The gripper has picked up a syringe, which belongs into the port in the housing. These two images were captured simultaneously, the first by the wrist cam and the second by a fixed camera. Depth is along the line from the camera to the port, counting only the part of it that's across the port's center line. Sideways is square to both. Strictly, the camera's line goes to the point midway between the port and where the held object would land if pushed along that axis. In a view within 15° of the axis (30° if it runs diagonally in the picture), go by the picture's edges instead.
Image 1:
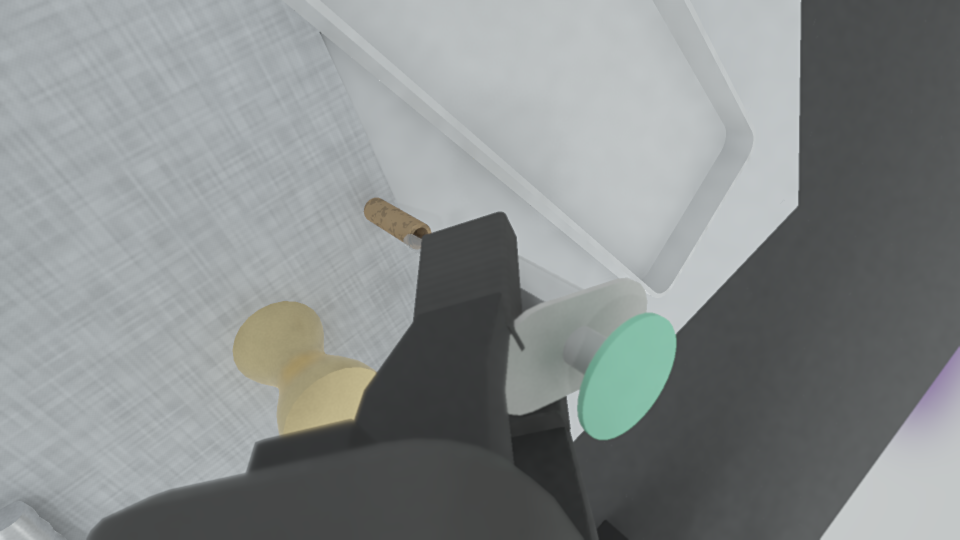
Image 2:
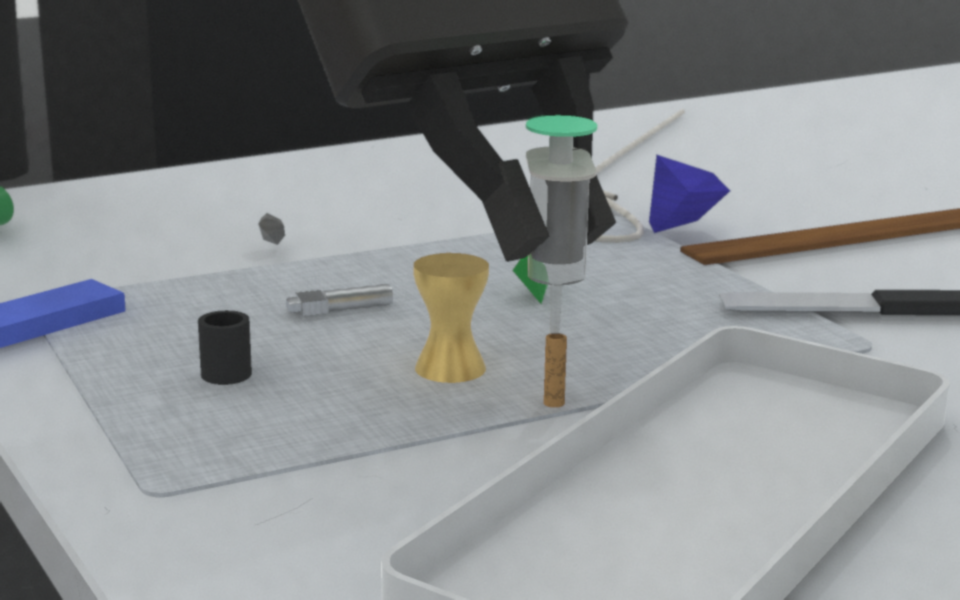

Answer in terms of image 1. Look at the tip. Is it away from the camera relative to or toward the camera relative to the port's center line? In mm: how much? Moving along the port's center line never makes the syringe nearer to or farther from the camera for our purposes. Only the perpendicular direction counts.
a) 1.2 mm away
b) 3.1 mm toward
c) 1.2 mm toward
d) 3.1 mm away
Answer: b
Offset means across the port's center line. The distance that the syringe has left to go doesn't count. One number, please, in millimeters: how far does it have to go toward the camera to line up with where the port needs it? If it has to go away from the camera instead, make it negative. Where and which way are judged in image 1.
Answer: -3.1 mm
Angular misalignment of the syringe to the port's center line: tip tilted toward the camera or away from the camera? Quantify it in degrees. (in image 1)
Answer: 0 degrees
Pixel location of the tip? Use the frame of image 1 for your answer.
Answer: (409, 240)
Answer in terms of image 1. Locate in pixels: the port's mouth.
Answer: (420, 236)
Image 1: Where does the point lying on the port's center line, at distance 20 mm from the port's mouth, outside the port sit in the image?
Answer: (456, 258)
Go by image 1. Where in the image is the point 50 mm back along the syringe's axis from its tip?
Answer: (513, 304)
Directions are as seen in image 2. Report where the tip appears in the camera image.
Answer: (554, 332)
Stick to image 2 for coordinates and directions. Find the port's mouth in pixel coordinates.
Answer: (556, 336)
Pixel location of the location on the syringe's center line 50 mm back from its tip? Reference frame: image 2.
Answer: (558, 215)
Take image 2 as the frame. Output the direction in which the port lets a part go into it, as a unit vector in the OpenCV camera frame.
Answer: [-0.01, 0.94, 0.35]
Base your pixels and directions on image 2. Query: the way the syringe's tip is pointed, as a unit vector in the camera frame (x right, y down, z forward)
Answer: [-0.01, 0.94, 0.35]
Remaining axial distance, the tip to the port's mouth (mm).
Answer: 0.2 mm
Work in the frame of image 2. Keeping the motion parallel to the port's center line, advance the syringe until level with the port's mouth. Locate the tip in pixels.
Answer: (554, 332)
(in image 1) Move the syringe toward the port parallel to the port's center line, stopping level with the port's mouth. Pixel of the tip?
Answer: (408, 239)
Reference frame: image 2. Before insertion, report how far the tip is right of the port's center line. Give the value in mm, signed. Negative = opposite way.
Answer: -0.7
